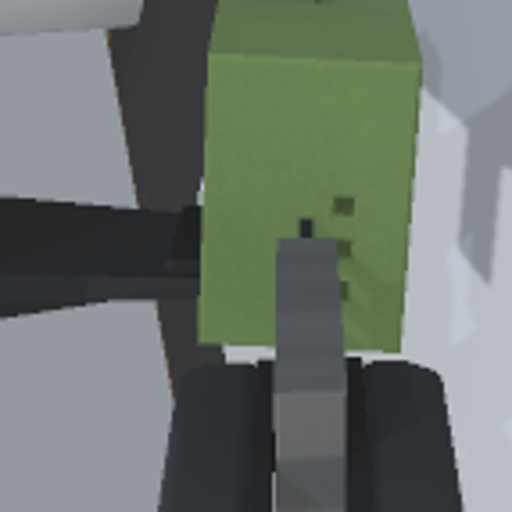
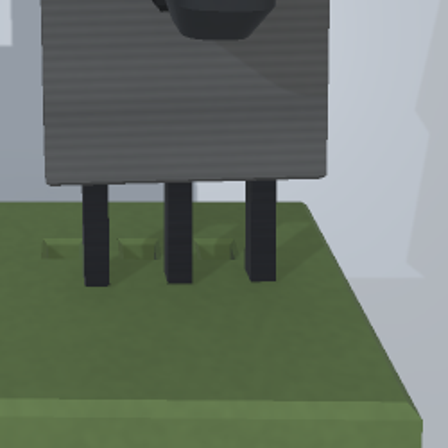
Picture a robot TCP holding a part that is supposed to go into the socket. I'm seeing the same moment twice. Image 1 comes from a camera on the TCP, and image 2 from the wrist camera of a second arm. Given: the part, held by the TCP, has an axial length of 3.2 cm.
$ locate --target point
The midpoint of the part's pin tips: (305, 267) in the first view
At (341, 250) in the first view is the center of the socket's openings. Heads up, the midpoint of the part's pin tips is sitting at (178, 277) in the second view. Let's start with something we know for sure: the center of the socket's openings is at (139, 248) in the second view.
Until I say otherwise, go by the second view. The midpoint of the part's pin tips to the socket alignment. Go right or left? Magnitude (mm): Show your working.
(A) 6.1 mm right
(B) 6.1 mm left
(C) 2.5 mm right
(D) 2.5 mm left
Leading end at (178, 277), socket at (139, 248)
Gap along the axis ≈ 0.2 mm
Pushed straight in, it lands at (178, 279)
Its miss has a component of 38.9 px right
Scale that way ≈ 15.74 px/mm
Offset = 38.9 / 15.74 = 2.5 mm
=> D
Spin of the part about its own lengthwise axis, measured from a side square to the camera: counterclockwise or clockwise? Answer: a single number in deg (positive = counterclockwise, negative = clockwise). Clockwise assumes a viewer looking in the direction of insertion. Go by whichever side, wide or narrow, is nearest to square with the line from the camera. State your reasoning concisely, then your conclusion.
Across its leading end, its midline runs from (84, 280) to (272, 274)
Square to the camera, that would run from (84, 272) to (275, 282)
So it's rolled about 9° counterclockwise
=> +9
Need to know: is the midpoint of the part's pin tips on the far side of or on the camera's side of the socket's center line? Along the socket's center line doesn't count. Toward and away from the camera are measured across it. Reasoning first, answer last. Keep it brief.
The second view: leading end at (178, 277), socket at (139, 248)
The first view: leading end at (305, 267), socket at (341, 250)
Let g be the gap along the axis, d the offset away from the second view's camera, and s the offset to the right in the second view
s ≈ 2.5 mm
In the second view it looks -1.6 mm out along the axis: 0.88 g + 0.47 d - 0.01 s = -1.6
In the first view it looks -4.0 mm across the axis (right is positive): 0.98 d - 0.19 s = -4.0
Solving: g = 0.1 mm, d = -3.6 mm
=> camera's side
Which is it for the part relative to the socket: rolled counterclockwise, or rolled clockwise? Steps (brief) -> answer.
Across its leading end, its midline runs from (84, 280) to (272, 274)
Matched to the socket, that would run from (83, 277) to (273, 277)
So it's rolled about 3° counterclockwise
=> counterclockwise
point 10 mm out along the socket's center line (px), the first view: (345, 304)
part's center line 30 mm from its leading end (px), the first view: (311, 464)
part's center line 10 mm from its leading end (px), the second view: (177, 121)
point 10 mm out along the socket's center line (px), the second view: (138, 103)
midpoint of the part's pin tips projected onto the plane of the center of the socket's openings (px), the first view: (305, 266)
